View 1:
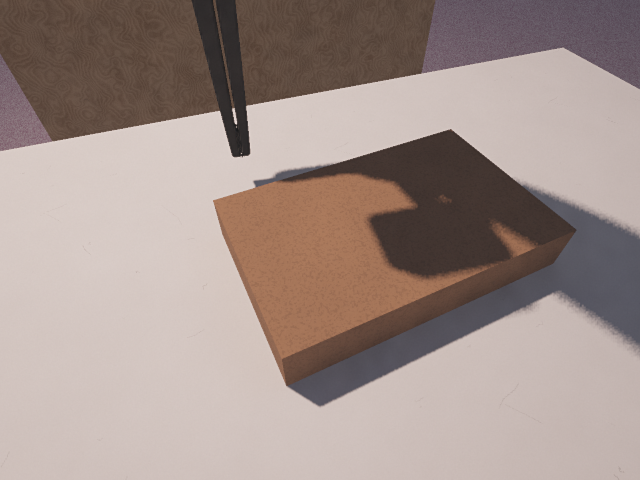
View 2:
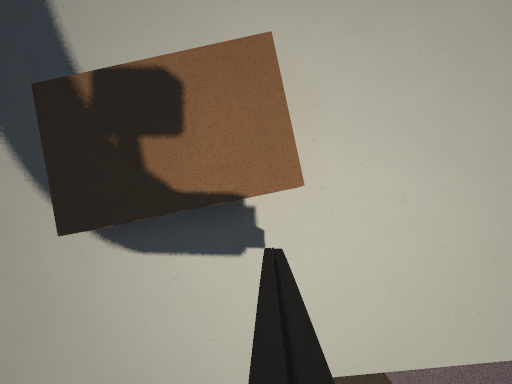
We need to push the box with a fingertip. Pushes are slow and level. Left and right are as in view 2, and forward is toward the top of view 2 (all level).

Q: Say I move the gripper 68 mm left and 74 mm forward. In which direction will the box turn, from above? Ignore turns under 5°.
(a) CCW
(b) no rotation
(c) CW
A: b
